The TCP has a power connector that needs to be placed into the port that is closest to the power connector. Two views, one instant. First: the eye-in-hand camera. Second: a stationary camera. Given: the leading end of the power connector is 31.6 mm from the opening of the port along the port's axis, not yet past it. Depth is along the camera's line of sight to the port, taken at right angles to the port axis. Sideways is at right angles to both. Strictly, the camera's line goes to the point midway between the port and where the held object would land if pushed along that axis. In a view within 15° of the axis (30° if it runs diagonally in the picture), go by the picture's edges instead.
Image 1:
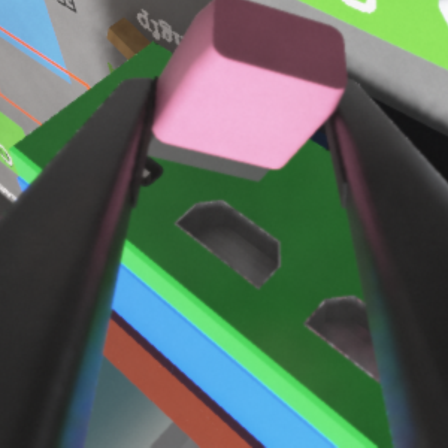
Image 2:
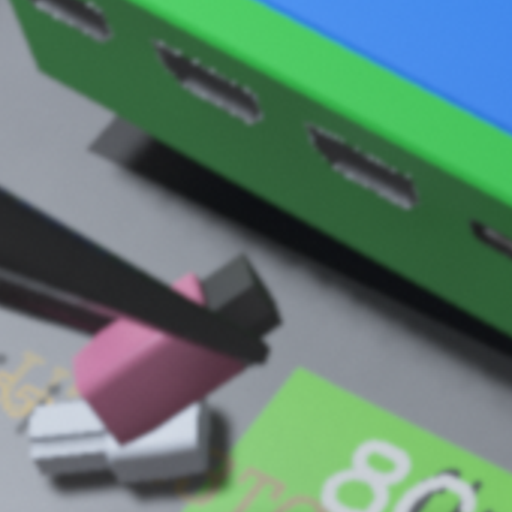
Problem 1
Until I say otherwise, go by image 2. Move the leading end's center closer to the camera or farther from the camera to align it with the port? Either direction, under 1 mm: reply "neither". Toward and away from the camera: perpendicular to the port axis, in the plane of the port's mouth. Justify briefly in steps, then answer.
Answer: Image 2: leading end at (264, 290), port at (364, 169)
Image 1: leading end at (202, 146), port at (232, 237)
Let g be the gap along the axis, d the offset away from image 2's camera, and s the offset to the right in image 2
s ≈ 1.3 mm
In image 2 it looks 27.9 mm out along the axis: 0.92 g + 0.38 d = 27.9
In image 1 it looks -3.8 mm across the axis (right is positive): 0.98 d - 0.18 s = -3.8
Solving: g = 31.8 mm, d = -3.6 mm
Answer: Farther
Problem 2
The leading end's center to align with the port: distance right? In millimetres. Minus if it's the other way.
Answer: -1.3
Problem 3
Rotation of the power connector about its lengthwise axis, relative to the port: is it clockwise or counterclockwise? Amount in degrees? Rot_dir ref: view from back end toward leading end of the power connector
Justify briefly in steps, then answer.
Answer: Across its leading end, its midline runs from (248, 267) to (280, 312)
Matched to the port, that would run from (253, 278) to (274, 301)
So it's rolled about 42° counterclockwise
Answer: Counterclockwise, 42 degrees
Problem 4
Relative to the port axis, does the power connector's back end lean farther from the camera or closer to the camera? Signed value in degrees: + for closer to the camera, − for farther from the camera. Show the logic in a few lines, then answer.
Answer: If it were straight, the power connector would be seen about 70° from end-on
It's seen about 94° from end-on
Its back end leans 94 - 70 = 24° farther from the camera, so its leading end points closer to the camera
Answer: -24
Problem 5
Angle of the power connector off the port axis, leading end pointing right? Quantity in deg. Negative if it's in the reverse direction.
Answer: 14
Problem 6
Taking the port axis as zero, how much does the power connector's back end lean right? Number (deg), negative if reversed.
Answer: -14
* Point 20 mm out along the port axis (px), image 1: (226, 182)
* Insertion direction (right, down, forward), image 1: [0.06, 0.72, 0.69]
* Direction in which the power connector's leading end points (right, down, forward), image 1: [-0.40, 0.58, 0.72]
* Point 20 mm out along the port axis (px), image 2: (295, 245)
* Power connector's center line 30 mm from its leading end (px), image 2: (123, 384)
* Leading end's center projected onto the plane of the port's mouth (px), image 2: (374, 168)
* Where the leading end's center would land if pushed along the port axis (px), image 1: (215, 237)
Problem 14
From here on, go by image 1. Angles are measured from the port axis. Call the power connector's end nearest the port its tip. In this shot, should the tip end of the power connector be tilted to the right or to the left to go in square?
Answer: It should be tilted to the right.
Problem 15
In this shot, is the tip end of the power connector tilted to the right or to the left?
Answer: It's tilted to the left.
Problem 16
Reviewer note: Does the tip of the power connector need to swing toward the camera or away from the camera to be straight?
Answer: The tip needs to swing 11° toward the camera.
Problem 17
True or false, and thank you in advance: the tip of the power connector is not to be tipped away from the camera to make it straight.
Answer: True
